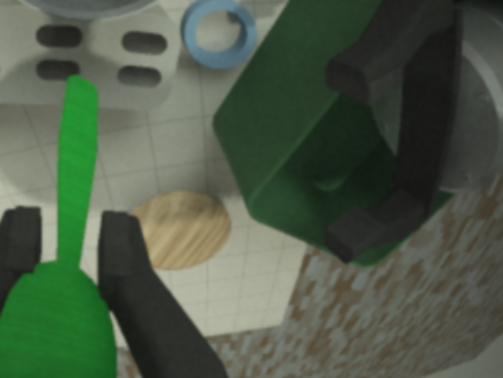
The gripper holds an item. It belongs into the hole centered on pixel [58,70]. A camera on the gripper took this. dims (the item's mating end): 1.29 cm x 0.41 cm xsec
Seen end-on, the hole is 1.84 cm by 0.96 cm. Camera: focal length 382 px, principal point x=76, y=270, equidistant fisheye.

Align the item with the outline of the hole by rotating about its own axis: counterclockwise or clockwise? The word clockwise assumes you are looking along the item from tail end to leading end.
Counterclockwise

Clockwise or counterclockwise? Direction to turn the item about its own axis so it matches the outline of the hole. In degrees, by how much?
Counterclockwise, 28°

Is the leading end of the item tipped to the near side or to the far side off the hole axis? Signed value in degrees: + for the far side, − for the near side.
-5

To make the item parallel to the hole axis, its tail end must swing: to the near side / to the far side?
Near side

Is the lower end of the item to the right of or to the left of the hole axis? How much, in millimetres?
Right, 10.2 mm

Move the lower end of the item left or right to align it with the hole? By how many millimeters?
Left, 10.2 mm

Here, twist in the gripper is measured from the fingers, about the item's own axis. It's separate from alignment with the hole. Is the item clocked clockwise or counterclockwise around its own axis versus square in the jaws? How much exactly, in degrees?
Clockwise, 28°

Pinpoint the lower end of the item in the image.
x=83, y=81

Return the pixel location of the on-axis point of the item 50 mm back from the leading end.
x=76, y=167

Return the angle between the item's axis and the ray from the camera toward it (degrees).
29°

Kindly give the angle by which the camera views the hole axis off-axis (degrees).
23°

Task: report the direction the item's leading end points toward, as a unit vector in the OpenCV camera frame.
[0.05, -0.84, 0.54]

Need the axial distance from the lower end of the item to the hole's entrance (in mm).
12.8 mm

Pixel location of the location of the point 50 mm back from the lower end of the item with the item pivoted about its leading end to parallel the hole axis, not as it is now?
x=80, y=154

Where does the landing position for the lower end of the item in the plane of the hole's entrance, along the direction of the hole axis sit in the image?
x=83, y=68
